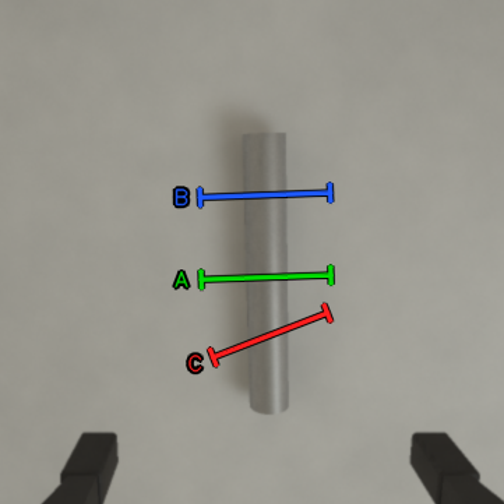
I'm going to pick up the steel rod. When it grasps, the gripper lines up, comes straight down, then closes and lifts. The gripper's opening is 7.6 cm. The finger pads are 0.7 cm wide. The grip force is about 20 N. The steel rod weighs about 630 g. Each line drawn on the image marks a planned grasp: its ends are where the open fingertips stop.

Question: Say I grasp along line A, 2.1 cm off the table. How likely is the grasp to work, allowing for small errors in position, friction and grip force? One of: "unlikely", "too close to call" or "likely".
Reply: unlikely
